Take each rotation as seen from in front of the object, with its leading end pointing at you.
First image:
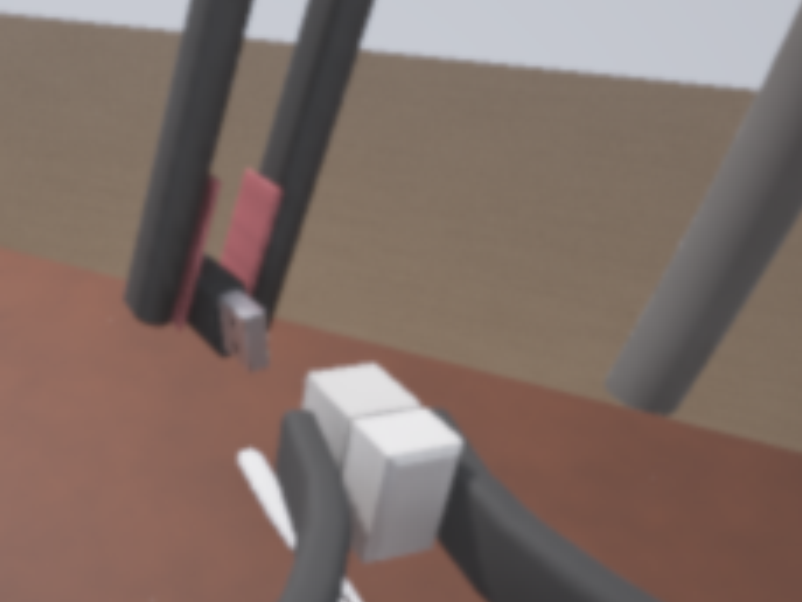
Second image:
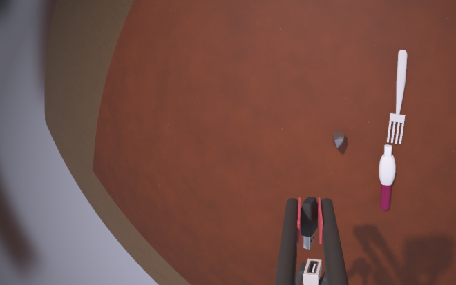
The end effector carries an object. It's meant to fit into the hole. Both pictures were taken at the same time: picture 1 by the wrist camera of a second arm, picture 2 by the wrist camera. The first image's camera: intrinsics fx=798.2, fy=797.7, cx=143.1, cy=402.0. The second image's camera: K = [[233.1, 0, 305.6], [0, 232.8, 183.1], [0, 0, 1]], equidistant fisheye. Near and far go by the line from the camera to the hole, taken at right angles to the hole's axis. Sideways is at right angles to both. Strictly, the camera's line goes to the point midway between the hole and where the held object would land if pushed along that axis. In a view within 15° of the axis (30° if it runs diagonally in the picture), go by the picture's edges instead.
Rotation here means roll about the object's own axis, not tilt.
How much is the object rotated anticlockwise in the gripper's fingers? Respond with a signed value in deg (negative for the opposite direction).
22
